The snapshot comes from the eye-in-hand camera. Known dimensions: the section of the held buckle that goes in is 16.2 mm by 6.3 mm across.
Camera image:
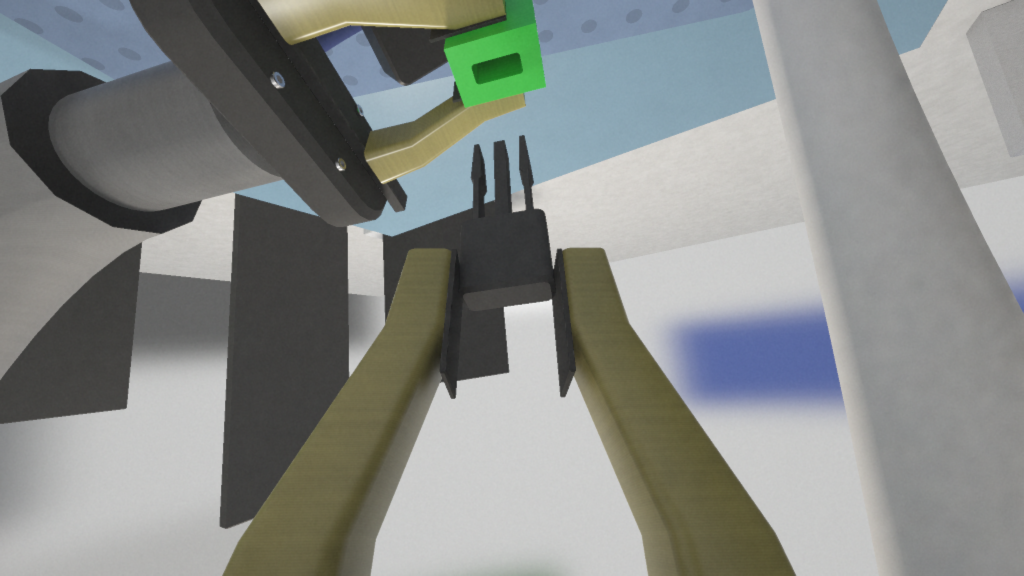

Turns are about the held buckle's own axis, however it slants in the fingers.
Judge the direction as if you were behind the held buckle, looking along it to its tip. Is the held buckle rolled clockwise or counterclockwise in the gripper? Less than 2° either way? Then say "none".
counterclockwise
